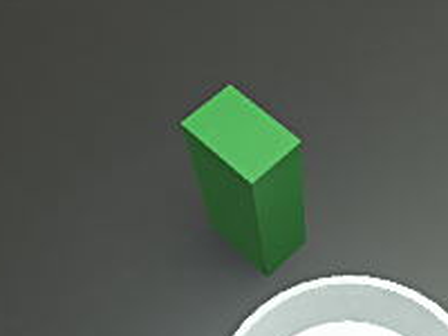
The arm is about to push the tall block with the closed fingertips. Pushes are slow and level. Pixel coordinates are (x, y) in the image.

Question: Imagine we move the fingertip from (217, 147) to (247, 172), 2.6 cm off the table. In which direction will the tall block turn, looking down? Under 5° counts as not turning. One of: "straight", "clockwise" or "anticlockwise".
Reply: clockwise
